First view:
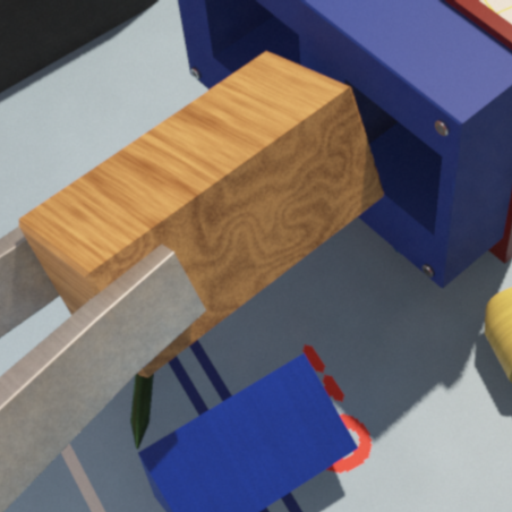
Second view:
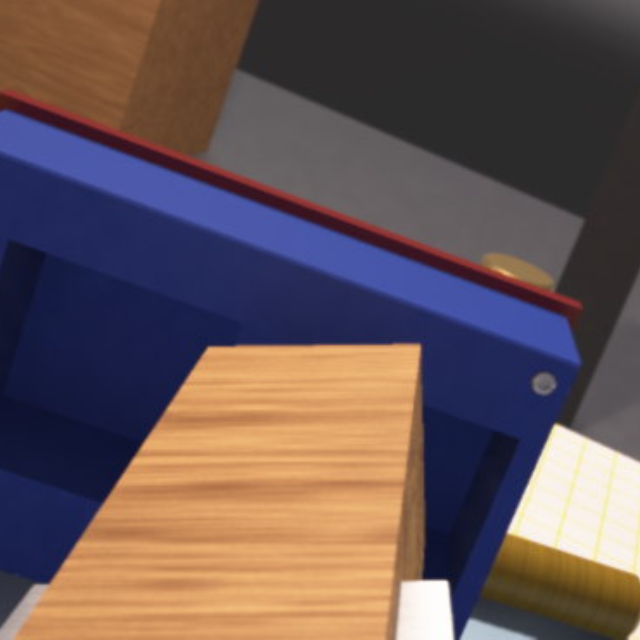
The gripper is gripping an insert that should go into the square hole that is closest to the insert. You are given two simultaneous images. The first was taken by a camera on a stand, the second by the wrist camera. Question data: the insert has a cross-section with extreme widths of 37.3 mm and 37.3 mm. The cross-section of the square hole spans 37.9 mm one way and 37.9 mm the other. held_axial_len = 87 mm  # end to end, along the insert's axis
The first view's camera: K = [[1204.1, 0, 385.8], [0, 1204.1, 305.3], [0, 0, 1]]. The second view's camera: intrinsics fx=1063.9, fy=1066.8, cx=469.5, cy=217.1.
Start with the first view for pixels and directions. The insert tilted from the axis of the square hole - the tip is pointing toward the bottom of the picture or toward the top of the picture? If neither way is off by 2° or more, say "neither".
neither
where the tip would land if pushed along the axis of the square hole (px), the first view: (350, 105)
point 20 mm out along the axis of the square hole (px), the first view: (340, 198)
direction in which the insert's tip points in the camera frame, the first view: [0.72, -0.59, 0.37]
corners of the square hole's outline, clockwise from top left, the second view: (332, 372), (520, 439), (448, 604), (267, 543)
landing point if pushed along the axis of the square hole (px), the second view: (325, 420)
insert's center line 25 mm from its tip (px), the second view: (299, 509)
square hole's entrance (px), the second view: (392, 491)
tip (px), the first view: (328, 121)
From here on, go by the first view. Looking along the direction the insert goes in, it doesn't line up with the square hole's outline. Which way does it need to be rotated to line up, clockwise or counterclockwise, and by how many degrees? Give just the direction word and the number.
clockwise 22
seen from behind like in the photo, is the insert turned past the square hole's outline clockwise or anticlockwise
anticlockwise
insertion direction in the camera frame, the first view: [0.71, -0.60, 0.37]
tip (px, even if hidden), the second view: (320, 440)
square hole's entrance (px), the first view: (390, 159)
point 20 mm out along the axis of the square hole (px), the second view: (386, 547)
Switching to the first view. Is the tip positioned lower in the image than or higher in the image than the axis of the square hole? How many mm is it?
19.3 mm higher
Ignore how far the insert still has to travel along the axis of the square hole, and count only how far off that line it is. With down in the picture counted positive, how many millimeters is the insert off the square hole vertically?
-19.3 mm
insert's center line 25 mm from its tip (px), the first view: (261, 169)
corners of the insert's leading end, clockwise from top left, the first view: (273, 53), (350, 87), (382, 189), (308, 151)
